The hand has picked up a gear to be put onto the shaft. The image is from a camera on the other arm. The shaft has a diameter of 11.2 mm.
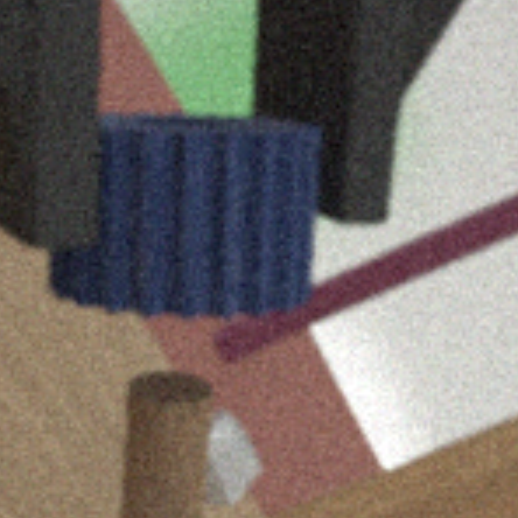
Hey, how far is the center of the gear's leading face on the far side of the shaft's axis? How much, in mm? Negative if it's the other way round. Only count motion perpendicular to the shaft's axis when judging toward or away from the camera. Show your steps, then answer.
Leading end at [179, 289], shaft at [170, 387]
Gap along the axis ≈ 11.9 mm
Pushed straight on, it lands at [174, 373]
Its miss has a component of 14.1 px further from the camera
Scale that way ≈ 2.91 px/mm
Offset = 14.1 / 2.91 = 4.8 mm
Final answer: 4.8

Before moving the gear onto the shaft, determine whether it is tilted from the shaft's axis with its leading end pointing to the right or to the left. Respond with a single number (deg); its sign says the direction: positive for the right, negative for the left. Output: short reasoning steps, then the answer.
Leading end at [179, 289]
20 mm back along its center line: [182, 136]
If it were straight, that would be at [187, 139]
The difference has a component of 5.3 px to the left
At about 8.02 px/mm, that's 5.3 / 8.02 = 0.7 mm
Its tail end leans asin(0.7 / 20) = 2° that way, so its leading end points to the right
Final answer: 2

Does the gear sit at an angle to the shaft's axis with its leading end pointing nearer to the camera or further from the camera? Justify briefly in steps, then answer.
If it were straight, the gear would be seen about 72° from end-on
It's seen about 78° from end-on
Its tail end leans 78 - 72 = 6° further from the camera, so its leading end points nearer to the camera
Final answer: Nearer

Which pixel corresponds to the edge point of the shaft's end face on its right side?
[213, 390]

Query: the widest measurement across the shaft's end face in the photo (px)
86 px

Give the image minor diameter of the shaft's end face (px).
34 px

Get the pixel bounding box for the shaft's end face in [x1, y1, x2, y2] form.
[127, 370, 213, 404]

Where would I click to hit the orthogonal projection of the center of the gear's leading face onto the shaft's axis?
[175, 301]
